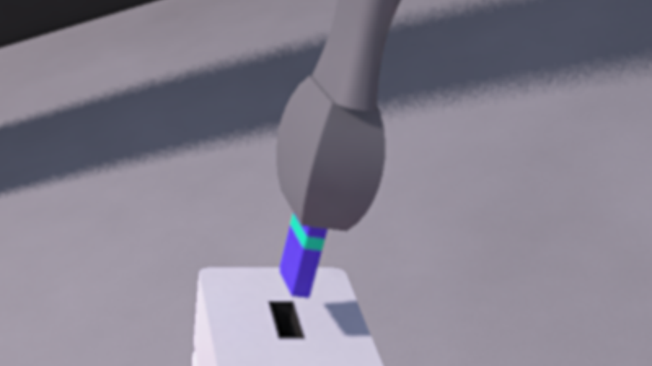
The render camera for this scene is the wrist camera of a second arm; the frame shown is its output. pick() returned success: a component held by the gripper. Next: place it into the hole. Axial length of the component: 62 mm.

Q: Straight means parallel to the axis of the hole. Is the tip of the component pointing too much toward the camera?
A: Yes
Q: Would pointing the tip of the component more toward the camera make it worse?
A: Yes
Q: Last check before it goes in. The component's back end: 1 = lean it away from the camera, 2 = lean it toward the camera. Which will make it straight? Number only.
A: 2
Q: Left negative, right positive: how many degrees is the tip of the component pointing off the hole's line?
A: -6°
